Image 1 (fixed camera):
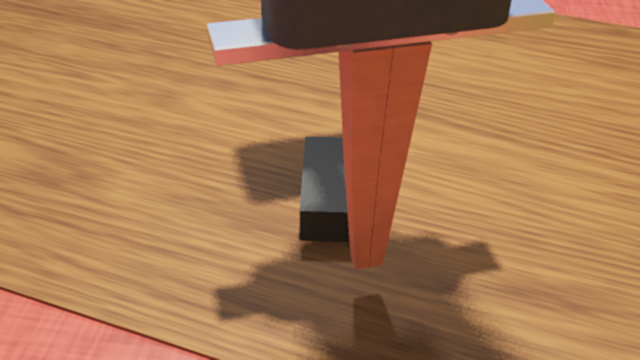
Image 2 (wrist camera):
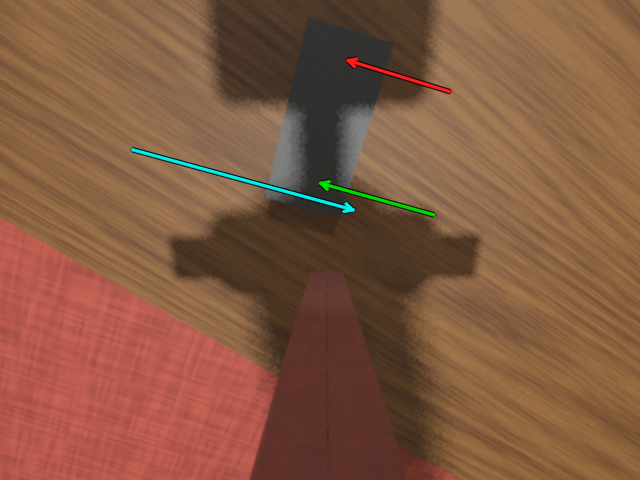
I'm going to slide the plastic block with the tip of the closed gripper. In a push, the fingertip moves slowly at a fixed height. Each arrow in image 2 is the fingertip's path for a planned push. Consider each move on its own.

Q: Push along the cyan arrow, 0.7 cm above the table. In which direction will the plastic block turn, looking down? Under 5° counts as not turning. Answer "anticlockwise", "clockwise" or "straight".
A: anticlockwise

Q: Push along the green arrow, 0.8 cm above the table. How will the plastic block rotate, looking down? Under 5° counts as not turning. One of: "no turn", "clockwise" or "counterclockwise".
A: clockwise
